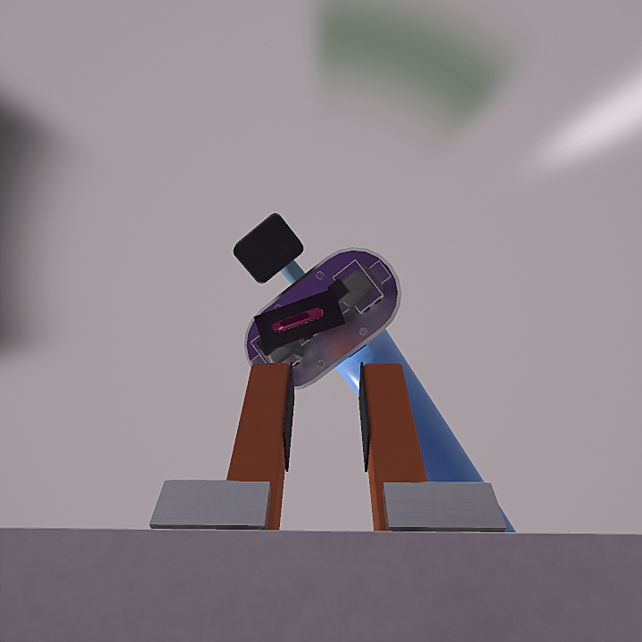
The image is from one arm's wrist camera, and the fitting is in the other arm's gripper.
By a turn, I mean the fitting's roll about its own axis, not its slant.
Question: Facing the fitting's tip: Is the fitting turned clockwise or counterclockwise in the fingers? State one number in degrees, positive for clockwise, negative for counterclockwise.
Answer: 19

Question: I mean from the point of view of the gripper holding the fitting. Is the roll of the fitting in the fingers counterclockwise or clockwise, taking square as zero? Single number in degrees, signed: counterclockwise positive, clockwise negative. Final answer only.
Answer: 19

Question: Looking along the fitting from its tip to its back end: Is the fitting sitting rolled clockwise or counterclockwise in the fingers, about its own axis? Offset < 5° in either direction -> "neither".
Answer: Clockwise
